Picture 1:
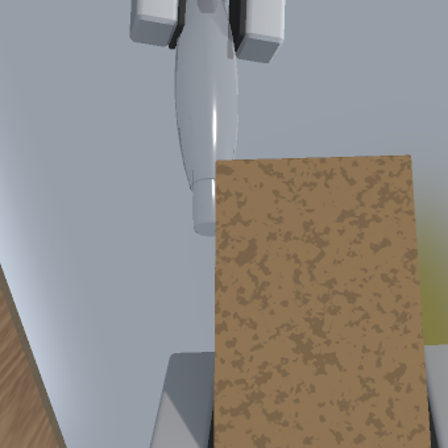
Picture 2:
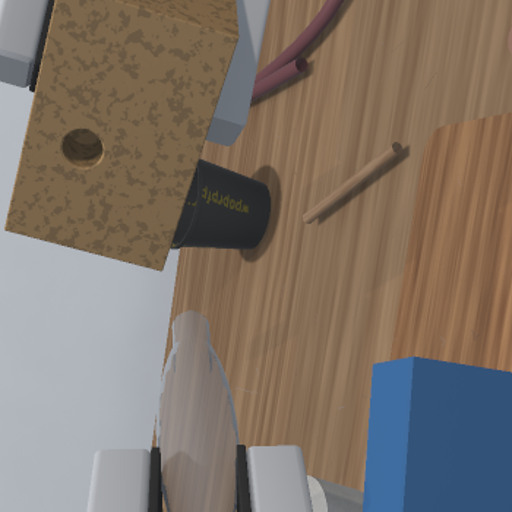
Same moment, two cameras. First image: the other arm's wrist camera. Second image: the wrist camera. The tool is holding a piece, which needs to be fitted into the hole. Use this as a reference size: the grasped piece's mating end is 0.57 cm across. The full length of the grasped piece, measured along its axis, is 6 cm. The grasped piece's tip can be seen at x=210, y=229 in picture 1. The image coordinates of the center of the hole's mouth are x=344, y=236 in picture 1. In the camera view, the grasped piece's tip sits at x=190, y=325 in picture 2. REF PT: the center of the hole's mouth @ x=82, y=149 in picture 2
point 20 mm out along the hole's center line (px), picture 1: x=339, y=124
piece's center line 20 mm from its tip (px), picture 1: x=207, y=127
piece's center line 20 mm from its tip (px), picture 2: x=195, y=402
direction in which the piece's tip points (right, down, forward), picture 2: [-0.04, -0.65, 0.76]
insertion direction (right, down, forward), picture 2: [-0.01, -0.66, 0.75]
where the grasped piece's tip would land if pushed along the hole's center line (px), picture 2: x=190, y=285
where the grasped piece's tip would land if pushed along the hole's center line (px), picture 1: x=209, y=291
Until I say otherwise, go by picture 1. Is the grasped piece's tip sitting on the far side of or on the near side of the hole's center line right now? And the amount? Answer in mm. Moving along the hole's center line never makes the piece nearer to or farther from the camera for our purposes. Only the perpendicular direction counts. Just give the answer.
19.0 mm to the far side
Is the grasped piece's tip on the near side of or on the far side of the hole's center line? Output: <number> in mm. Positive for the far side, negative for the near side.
19.0
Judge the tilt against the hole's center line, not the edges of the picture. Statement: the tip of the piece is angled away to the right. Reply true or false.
true
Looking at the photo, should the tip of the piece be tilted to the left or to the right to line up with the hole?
To the left.
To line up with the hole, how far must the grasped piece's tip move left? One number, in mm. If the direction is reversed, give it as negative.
-21.4
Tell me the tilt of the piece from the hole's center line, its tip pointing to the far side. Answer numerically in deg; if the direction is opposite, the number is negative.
1
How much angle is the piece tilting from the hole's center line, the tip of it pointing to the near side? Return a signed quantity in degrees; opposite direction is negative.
-1
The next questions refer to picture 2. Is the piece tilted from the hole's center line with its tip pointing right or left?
left
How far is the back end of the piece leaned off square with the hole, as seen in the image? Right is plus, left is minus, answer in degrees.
2°
